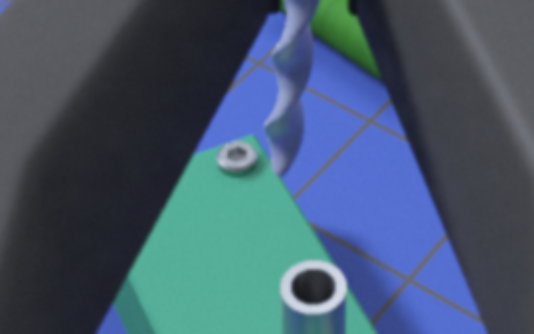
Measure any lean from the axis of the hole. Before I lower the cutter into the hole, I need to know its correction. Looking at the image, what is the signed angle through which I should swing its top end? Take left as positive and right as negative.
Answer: 5°
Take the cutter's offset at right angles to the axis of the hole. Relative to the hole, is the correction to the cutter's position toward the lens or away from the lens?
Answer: Toward the lens
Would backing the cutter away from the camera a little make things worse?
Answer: Yes
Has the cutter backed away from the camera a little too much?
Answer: Yes
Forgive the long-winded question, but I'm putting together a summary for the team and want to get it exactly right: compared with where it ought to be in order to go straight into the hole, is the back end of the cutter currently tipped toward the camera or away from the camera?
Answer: Toward
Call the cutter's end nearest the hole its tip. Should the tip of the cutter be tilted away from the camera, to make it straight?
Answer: No
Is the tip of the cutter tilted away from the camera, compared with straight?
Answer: Yes
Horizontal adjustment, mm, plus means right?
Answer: 4.2 mm
